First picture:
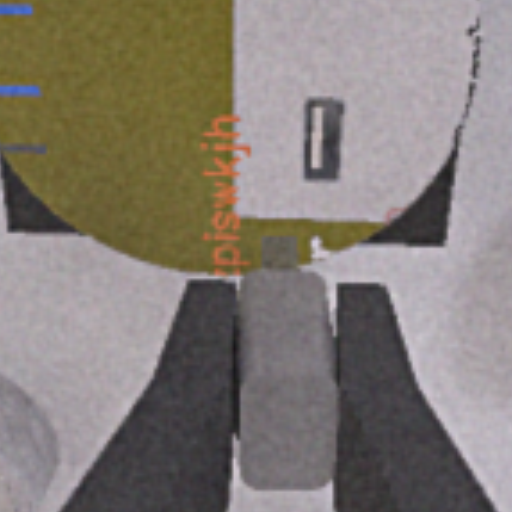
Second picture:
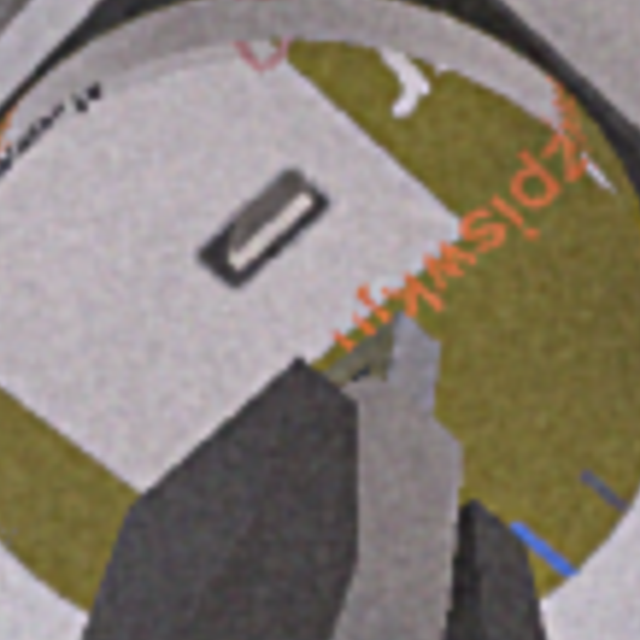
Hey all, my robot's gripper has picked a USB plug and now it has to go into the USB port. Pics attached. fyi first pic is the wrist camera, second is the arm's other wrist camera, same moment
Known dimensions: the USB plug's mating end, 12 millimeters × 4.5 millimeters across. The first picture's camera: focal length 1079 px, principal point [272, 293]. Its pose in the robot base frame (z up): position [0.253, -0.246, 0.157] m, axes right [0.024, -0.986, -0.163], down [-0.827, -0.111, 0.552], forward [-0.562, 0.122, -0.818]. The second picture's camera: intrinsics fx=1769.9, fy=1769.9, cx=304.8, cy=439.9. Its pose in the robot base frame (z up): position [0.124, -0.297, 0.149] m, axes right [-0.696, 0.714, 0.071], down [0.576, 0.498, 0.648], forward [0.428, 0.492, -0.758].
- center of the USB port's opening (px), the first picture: [323, 141]
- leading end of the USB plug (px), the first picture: [278, 276]
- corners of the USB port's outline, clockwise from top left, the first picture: [307, 100], [343, 101], [338, 181], [303, 179]
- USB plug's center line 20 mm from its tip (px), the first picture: [283, 361]
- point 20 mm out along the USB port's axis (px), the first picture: [325, 210]
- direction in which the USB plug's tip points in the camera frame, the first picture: [-0.03, -0.49, 0.87]
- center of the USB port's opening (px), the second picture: [263, 230]
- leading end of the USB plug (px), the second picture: [365, 371]
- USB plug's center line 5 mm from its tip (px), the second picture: [359, 408]
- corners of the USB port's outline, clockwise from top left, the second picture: [194, 256], [291, 165], [333, 203], [236, 291]
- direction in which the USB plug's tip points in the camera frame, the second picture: [0.12, -0.59, 0.80]
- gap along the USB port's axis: 24.7 mm
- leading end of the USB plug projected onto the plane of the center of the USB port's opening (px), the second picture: [366, 220]
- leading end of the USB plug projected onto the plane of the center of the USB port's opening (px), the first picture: [281, 184]
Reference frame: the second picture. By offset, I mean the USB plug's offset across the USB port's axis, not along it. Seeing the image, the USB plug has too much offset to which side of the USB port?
The right
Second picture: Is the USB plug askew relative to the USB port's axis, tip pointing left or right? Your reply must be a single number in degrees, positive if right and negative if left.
5
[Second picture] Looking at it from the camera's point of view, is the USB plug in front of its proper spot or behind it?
front
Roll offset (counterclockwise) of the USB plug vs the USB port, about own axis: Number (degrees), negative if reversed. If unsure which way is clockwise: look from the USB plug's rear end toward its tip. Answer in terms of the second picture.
1
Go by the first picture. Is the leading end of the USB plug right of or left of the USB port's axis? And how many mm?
6.0 mm left
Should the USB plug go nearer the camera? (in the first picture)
Yes
